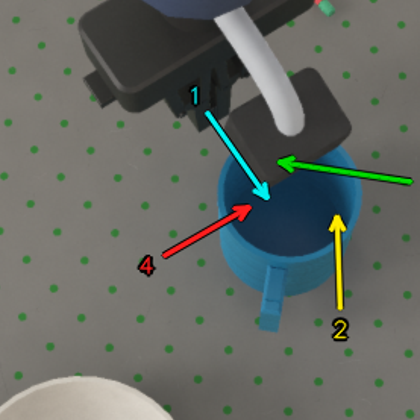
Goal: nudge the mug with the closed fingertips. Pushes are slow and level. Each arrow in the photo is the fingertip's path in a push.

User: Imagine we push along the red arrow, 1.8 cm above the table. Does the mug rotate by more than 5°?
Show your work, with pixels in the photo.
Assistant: The push goes from (164, 255) to (248, 207).
In the photo, it goes mostly right.
The center of mass is at (284, 227). Projected to the push's height, it's at (283, 235).
The push's line passes above the center of mass.
Pushing right, above the center of mass, turns it clockwise.
Answer: Yes
